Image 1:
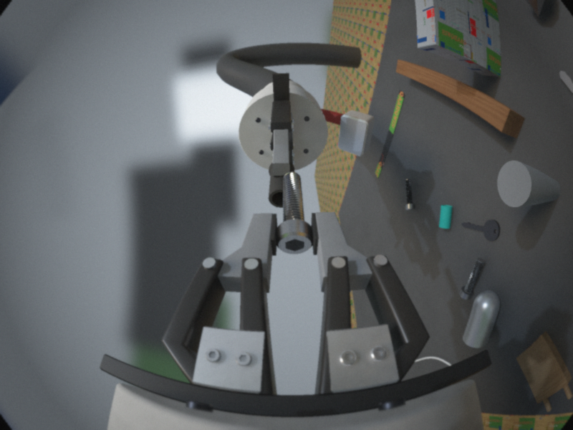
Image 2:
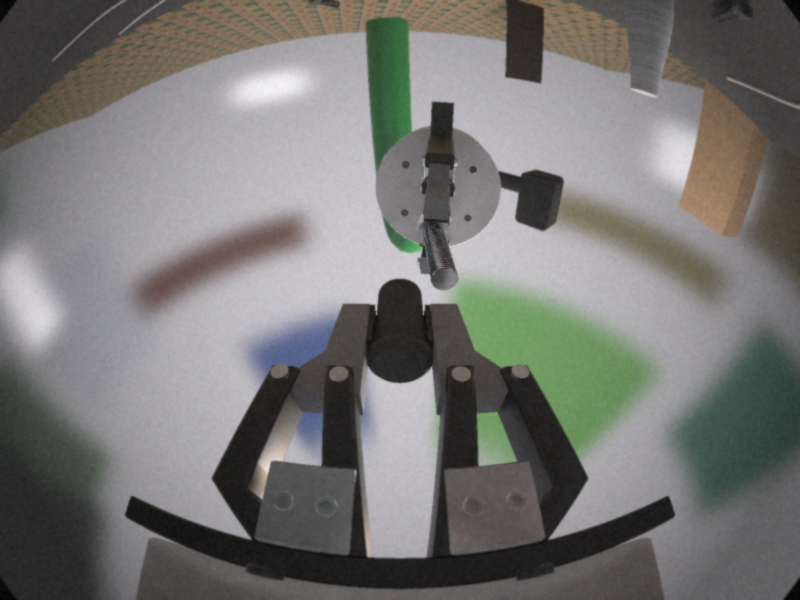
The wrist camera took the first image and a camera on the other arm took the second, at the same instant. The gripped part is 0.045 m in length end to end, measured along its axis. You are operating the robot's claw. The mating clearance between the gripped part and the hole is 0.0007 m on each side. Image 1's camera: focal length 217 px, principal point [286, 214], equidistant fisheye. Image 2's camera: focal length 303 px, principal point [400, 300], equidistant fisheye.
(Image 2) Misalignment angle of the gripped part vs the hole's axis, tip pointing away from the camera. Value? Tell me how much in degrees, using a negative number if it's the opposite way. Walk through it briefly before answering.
Tip at [444, 279]
30 mm back along its center line: [435, 241]
If it were straight, that would be at [436, 241]
The difference has a component of 0.3 px towards the camera
At about 2.07 px/mm, that's 0.3 / 2.07 = 0.1 mm
Its rear end leans asin(0.1 / 30) = 0° that way
Final answer: 0
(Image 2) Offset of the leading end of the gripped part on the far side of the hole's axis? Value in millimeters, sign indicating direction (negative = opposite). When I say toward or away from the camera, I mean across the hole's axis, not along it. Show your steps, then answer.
Image 2: tip at [444, 279], hole at [400, 295]
Image 1: tip at [292, 178], hole at [281, 199]
Let g be the gap along the axis, d the offset away from image 2's camera, and s the offset to the right in image 2
s ≈ 16.2 mm
In image 2 it looks 5.5 mm out along the axis: 0.6 g - 0.8 d + 0.1 s = 5.5
In image 1 it looks 5.9 mm across the axis (right is positive): -1.0 d + 0.07 s = 5.9
Solving: g = 0.1 mm, d = -4.8 mm
Final answer: -4.8
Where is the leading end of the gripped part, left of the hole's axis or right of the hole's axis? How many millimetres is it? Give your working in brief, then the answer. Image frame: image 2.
Tip at [444, 279], hole at [400, 295]
Gap along the axis ≈ 0.2 mm
Pushed straight in, it lands at [444, 280]
Its miss has a component of 46.4 px right
Scale that way ≈ 2.86 px/mm
Offset = 46.4 / 2.86 = 16.2 mm
Final answer: 16.2 mm right
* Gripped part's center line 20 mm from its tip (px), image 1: [293, 203]
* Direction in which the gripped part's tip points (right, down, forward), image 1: [-0.01, -0.73, 0.69]
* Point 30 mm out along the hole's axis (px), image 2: [400, 255]
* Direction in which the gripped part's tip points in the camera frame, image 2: [0.01, 0.61, -0.79]
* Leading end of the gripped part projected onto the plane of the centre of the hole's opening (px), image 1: [292, 178]
